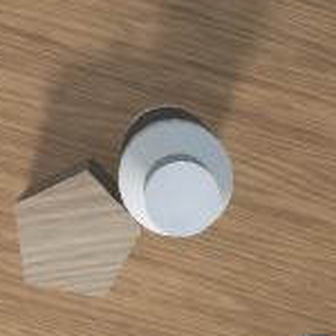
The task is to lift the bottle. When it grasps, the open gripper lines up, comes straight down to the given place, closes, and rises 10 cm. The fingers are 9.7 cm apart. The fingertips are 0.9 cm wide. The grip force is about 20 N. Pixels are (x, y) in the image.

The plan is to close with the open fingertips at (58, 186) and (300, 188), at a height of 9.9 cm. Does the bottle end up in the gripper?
Yes.
